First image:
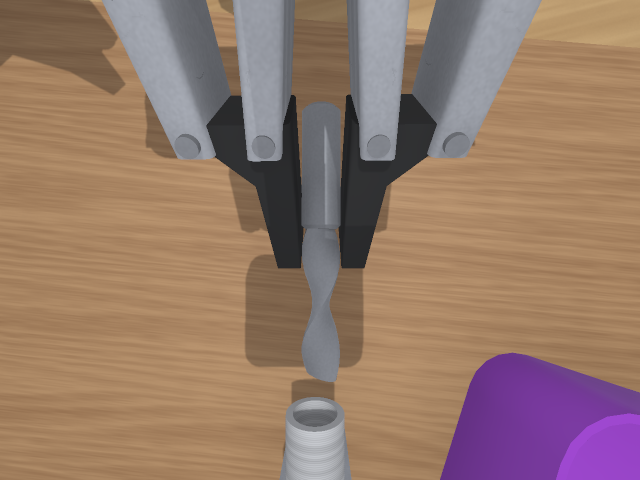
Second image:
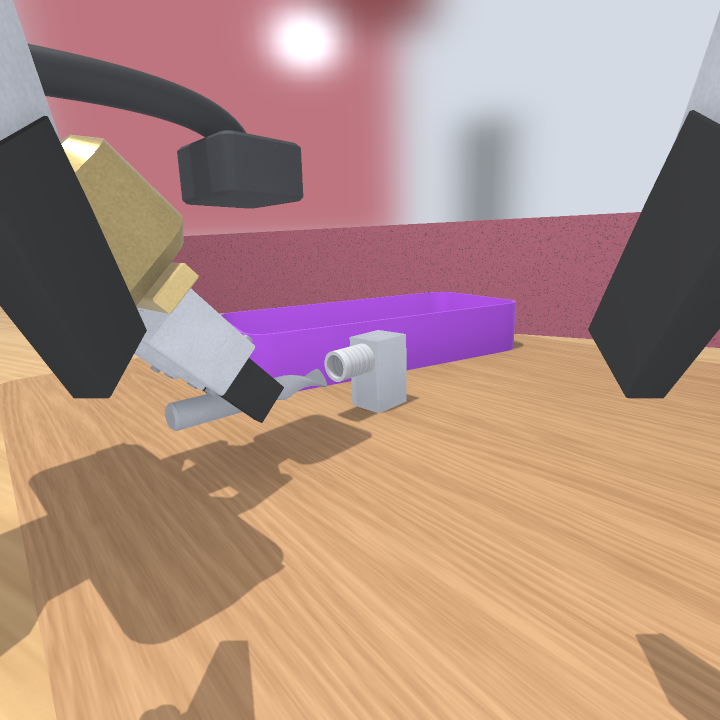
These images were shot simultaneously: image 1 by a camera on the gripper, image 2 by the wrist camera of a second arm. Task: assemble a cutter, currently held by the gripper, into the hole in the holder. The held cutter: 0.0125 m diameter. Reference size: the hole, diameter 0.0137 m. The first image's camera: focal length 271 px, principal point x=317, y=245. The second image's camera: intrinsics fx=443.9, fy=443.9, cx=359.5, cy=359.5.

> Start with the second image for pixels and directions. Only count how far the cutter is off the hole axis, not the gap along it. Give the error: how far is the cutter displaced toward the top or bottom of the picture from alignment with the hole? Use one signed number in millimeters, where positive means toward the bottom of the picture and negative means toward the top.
+3.7 mm

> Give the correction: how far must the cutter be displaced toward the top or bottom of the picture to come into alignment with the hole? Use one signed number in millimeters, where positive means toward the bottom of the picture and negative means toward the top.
-3.7 mm

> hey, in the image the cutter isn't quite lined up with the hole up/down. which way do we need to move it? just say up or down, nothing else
up

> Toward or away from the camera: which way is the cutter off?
Away from the camera

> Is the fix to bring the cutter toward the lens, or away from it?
Toward the lens, 3.3 mm.

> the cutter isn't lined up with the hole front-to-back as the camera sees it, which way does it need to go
forward, toward the camera

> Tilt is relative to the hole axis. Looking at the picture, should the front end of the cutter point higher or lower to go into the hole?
higher

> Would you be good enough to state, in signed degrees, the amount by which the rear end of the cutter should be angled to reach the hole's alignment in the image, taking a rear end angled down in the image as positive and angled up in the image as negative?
+2.2°
